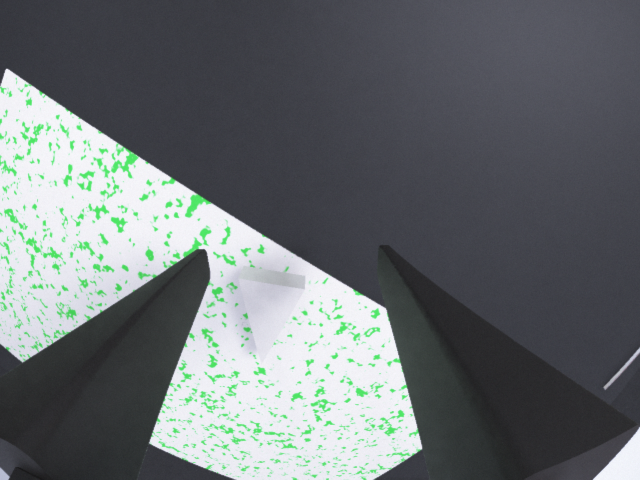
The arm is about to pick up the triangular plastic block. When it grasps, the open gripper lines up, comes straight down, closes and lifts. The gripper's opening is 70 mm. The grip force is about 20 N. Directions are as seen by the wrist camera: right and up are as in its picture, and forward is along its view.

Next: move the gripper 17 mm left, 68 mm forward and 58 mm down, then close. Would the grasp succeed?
Yes
